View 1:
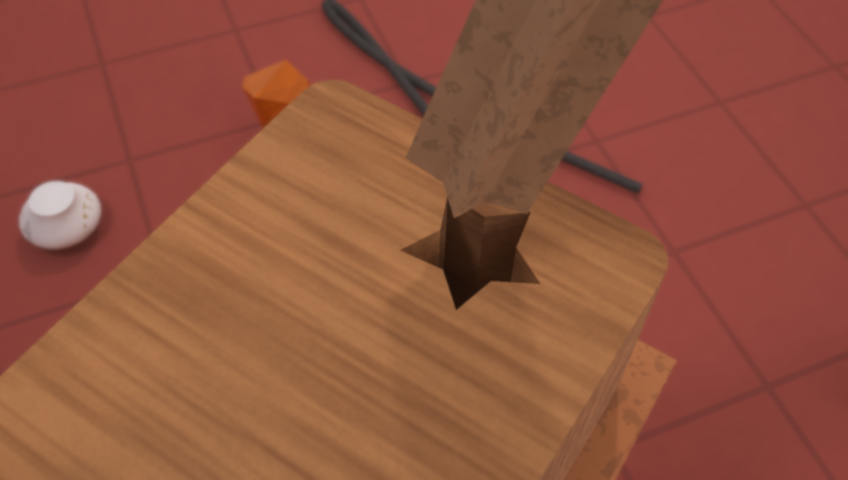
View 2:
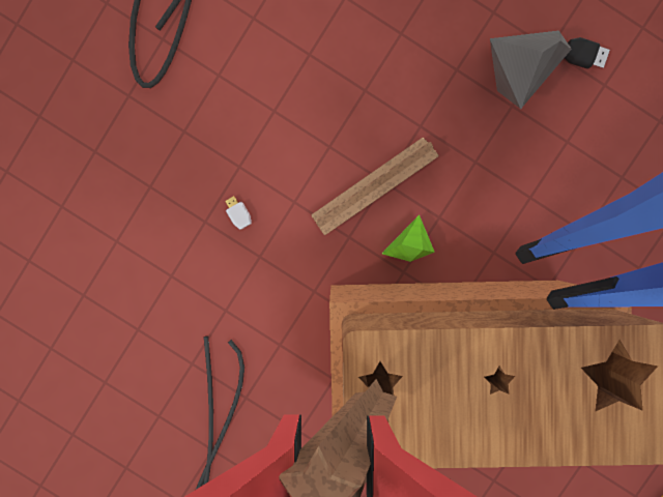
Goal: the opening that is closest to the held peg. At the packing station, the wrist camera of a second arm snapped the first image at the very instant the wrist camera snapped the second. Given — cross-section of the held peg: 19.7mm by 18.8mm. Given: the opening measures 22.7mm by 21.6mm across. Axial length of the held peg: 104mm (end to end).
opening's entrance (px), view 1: (475, 248)

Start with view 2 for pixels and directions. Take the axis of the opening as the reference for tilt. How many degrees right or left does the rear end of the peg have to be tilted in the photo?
9° right.

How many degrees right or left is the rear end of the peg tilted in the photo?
9° left.

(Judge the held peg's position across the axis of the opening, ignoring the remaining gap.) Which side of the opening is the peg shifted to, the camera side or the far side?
The far side, 3 mm.

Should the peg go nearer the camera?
Yes
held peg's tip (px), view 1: (470, 175)
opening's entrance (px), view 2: (380, 383)
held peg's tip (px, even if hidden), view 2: (376, 401)

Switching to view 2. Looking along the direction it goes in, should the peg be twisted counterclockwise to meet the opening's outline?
Yes.

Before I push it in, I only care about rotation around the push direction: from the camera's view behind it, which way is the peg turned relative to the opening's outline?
Clockwise
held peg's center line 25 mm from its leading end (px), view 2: (368, 413)
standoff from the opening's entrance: 12 mm
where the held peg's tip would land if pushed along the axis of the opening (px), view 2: (373, 391)
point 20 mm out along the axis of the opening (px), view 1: (483, 165)
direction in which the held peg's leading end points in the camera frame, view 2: [0.23, 0.17, 0.96]
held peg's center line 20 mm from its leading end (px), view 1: (522, 76)

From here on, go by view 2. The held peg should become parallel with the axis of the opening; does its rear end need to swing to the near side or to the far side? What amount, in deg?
15° to the far side

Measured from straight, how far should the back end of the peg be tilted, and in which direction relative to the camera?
15°, away from the camera
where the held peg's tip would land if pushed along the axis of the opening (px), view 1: (466, 222)

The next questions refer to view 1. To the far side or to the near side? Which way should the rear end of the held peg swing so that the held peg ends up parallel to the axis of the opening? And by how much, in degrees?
6° to the near side

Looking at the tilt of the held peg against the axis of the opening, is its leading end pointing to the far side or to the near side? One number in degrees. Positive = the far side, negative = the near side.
-6
